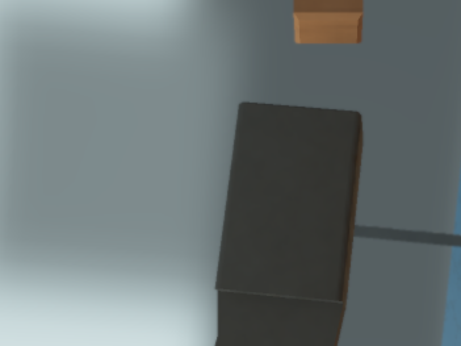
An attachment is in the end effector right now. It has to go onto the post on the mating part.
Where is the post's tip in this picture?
[328, 32]

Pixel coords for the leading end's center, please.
[303, 121]

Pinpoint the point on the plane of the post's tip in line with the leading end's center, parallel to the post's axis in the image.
[305, 44]

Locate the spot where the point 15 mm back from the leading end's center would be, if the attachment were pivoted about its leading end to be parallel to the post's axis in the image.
[302, 221]

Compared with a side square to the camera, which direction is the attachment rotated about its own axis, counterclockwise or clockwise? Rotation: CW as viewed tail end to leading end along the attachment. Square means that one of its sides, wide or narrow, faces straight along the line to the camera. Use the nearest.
counterclockwise

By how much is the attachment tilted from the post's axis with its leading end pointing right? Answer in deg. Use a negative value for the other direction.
6

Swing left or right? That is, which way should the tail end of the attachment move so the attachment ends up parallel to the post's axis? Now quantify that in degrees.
right, 6 degrees

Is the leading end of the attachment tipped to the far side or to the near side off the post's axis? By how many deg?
near side, 16 degrees

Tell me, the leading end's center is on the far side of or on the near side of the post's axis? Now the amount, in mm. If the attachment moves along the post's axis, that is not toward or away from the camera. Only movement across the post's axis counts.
far side, 2.7 mm
